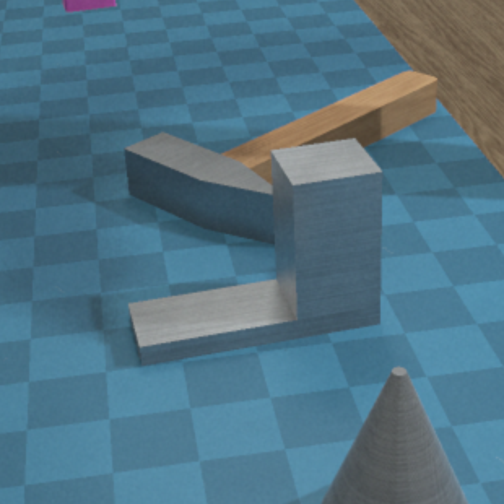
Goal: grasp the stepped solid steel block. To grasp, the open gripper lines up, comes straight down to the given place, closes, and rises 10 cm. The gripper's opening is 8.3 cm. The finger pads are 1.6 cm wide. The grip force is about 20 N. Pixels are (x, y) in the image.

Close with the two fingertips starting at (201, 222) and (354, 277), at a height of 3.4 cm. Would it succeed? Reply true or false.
false
